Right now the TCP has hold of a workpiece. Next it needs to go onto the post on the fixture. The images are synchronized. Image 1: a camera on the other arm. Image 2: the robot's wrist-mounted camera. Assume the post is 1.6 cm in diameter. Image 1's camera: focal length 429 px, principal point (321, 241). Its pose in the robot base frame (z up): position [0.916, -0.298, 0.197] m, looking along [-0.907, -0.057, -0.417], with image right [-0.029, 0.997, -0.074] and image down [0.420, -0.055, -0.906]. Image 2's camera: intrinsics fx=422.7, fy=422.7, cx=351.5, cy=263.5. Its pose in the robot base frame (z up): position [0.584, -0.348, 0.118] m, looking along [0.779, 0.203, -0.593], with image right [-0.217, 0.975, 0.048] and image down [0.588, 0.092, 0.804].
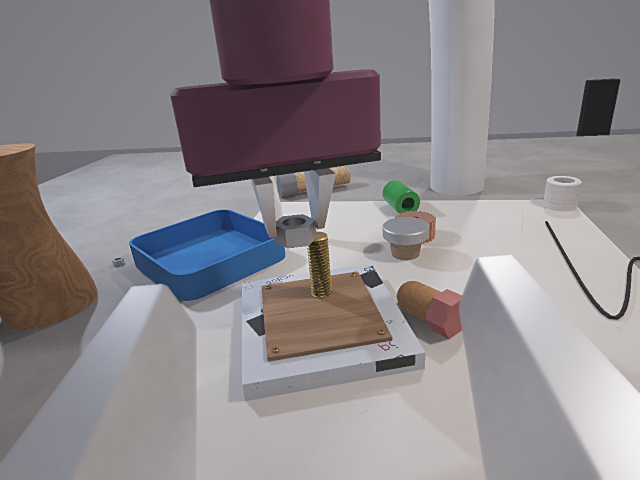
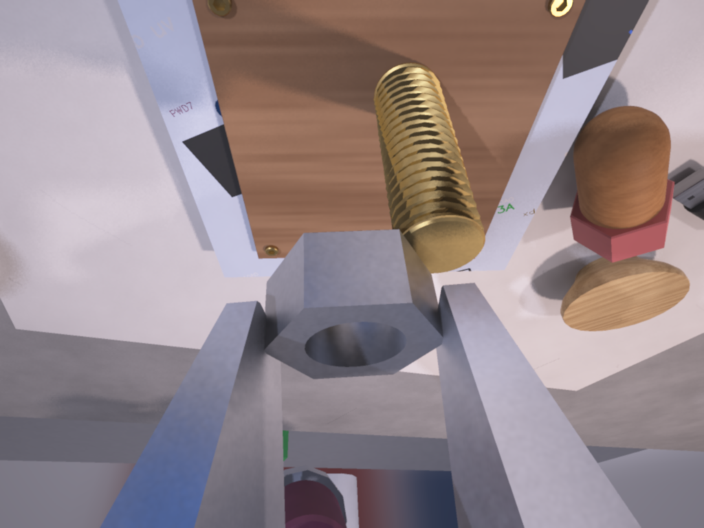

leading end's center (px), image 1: (295, 239)
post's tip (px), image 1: (316, 235)
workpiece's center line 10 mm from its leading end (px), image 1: (294, 226)
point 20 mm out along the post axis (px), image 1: (314, 209)
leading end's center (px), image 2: (350, 276)
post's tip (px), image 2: (440, 249)
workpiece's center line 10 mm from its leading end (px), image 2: (354, 326)
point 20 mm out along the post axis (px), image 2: (464, 357)
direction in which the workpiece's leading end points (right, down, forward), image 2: [-0.07, -0.80, 0.59]
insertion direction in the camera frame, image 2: [-0.05, -0.80, 0.59]
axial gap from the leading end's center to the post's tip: 1 mm
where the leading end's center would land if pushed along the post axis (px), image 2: (349, 270)
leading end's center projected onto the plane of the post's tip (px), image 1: (296, 241)

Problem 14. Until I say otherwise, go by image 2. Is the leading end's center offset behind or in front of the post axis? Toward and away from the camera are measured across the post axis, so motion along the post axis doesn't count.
behind

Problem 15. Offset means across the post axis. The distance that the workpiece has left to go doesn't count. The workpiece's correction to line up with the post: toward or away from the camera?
Toward

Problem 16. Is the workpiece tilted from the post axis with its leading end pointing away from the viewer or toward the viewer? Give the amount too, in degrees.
0 degrees

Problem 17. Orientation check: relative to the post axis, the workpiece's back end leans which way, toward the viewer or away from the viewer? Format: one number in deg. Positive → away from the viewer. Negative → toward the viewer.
0

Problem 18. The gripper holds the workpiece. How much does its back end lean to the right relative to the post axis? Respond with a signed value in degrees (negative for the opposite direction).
1

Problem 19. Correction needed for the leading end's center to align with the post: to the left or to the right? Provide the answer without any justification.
right

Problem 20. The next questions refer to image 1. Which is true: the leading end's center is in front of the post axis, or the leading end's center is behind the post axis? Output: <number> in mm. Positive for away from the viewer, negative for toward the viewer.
-7
